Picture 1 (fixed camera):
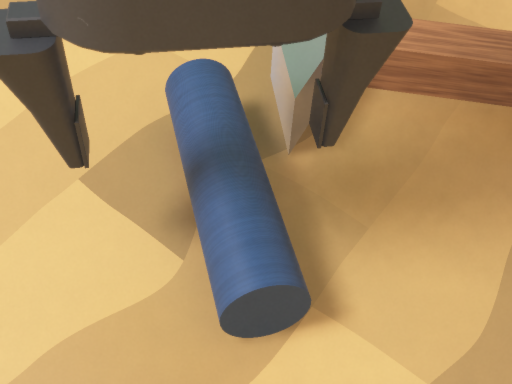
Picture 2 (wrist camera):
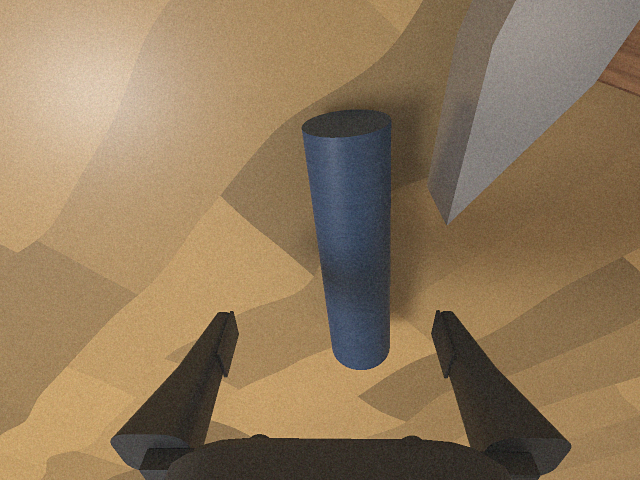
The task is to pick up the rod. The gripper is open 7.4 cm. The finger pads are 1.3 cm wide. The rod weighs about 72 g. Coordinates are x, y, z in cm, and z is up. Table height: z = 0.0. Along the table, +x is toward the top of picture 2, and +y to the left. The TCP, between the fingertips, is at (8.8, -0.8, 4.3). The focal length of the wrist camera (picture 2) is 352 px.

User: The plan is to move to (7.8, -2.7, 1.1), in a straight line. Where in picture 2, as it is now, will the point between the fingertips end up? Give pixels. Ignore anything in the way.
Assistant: (374, 284)

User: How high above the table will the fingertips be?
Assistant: 1.1 cm

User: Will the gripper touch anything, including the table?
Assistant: No
